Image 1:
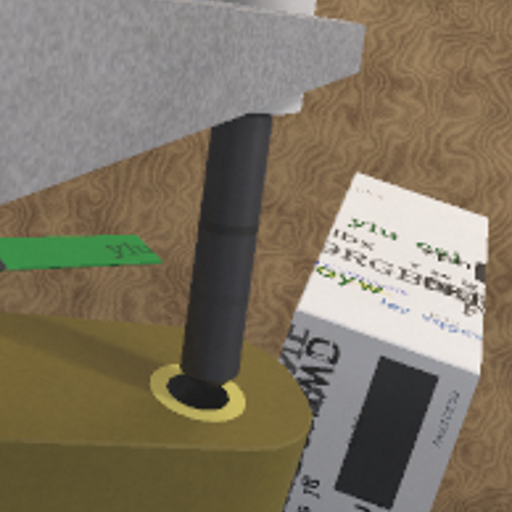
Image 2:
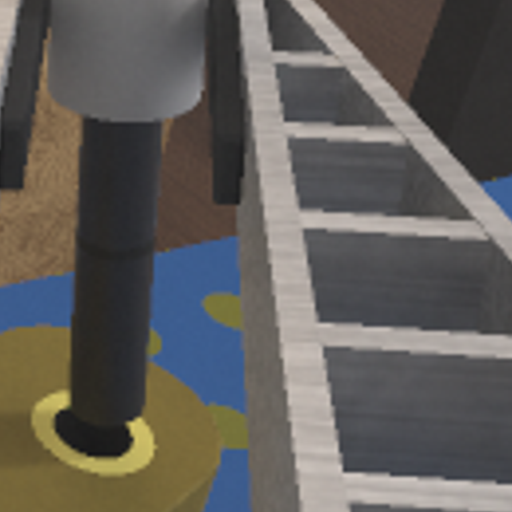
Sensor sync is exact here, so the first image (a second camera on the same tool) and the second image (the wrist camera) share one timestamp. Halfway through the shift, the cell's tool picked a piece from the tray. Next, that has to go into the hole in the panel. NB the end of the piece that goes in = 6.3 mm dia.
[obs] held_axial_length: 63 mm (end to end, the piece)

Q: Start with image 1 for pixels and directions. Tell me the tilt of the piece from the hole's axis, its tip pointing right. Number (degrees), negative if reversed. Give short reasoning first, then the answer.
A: Tip at [208, 377]
20 mm back along its center line: [232, 195]
If it were straight, that would be at [262, 209]
The difference has a component of 32.4 px left
At about 9.6 px/mm, that's 32.4 / 9.6 = 3.4 mm
Its top leans asin(3.4 / 20) = 10° that way, so its tip points right
=> 10

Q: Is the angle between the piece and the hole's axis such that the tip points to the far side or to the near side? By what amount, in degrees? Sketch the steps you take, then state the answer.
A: If it were straight, the piece would be seen about 61° from end-on
It's seen about 68° from end-on
Its top leans 68 - 61 = 7° to the far side, so its tip points to the near side
=> 7° to the near side
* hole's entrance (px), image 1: [197, 392]
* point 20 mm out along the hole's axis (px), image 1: [250, 224]
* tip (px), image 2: [105, 412]
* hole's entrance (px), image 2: [93, 431]
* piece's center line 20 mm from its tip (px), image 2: [117, 201]
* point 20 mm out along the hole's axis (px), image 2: [155, 231]
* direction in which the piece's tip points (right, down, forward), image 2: [-0.02, 0.92, 0.39]
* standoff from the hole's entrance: 2.0 mm
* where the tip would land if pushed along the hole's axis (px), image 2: [99, 431]
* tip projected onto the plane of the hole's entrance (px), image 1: [203, 394]

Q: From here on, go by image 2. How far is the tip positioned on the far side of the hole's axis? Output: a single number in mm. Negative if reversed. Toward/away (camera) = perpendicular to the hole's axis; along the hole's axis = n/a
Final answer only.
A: 0.3
